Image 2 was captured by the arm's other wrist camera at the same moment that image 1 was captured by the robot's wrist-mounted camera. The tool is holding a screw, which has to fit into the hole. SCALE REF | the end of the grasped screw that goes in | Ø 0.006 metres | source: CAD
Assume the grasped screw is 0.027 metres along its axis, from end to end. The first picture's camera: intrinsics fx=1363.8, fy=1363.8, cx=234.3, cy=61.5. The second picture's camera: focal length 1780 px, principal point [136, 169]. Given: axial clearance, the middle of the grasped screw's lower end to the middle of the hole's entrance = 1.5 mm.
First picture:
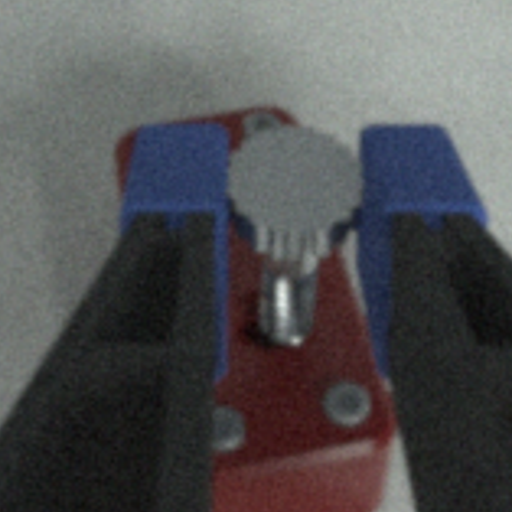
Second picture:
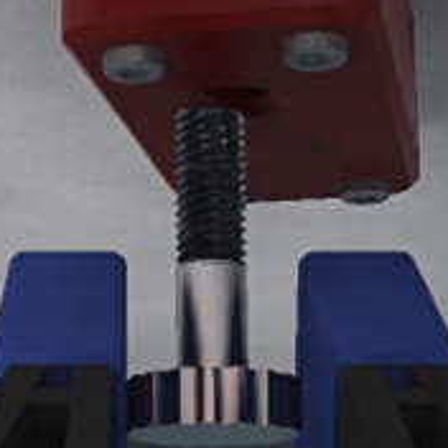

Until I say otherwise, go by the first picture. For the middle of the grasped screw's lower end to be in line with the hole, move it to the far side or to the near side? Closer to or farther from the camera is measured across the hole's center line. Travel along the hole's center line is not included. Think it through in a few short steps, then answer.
The first picture: tip at [287, 322], hole at [267, 319]
The second picture: tip at [209, 114], hole at [235, 102]
Let g be the gap along the axis, d the offset away from the first picture's camera, and s the offset to the right in the first picture
s ≈ 2.4 mm
In the first picture it looks -0.3 mm out along the axis: 0.54 g + 0.84 d - 0.01 s = -0.3
In the second picture it looks 0.9 mm out along the axis: 0.95 g + 0.31 d - 0.04 s = 0.9
Solving: g = 1.5 mm, d = -1.3 mm
Final answer: far side
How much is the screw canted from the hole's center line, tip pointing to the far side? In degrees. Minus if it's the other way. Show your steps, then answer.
Tip at [287, 322]
20 mm back along its center line: [293, 218]
If it were straight, that would be at [293, 218]
The difference has a component of 0.1 px to the near side
At about 7.61 px/mm, that's 0.1 / 7.61 = 0.0 mm
Its rear end leans asin(0.0 / 20) = 0° that way
Final answer: 0
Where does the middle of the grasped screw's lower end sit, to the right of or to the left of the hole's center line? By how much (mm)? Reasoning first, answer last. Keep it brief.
Tip at [287, 322], hole at [267, 319]
Gap along the axis ≈ 1.5 mm
Pushed straight in, it lands at [287, 329]
Its miss has a component of 20.4 px right
Scale that way ≈ 8.52 px/mm
Offset = 20.4 / 8.52 = 2.4 mm
Final answer: right, 2.4 mm
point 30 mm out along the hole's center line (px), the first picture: [272, 156]
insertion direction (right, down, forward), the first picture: [0.00, 0.69, 0.73]
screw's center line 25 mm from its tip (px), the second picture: [213, 412]
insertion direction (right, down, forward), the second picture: [0.00, -0.96, 0.28]
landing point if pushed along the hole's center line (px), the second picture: [209, 97]
